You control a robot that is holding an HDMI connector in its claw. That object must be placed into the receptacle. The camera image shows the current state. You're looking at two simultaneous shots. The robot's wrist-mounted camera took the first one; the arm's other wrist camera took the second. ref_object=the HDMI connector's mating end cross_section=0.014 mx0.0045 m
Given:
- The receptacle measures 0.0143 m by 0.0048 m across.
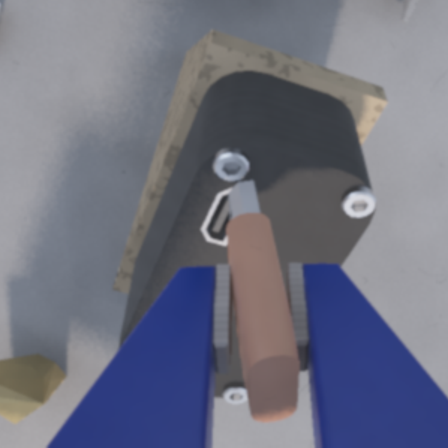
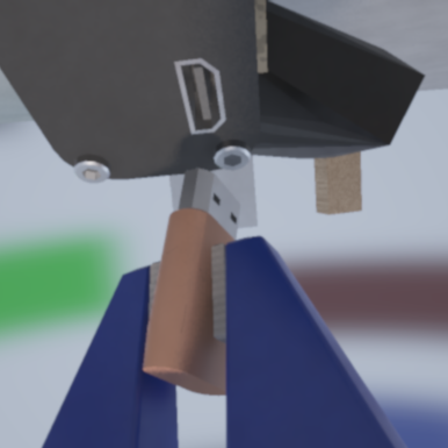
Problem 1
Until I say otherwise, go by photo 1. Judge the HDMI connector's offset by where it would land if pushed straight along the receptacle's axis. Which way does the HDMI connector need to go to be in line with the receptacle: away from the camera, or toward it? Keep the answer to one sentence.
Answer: It needs to go away from the camera.
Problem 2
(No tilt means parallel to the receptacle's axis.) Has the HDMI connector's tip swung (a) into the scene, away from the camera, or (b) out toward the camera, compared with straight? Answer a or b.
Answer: b
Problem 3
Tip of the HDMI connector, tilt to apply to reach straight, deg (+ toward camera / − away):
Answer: -4°
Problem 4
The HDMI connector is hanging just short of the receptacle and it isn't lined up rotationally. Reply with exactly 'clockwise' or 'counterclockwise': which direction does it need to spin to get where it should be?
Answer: clockwise
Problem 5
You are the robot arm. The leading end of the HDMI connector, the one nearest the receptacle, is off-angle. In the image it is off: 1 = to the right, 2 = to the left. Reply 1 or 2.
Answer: 2
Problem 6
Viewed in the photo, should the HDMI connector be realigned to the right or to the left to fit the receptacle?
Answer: Left
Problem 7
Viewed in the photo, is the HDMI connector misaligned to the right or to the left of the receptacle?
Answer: Right
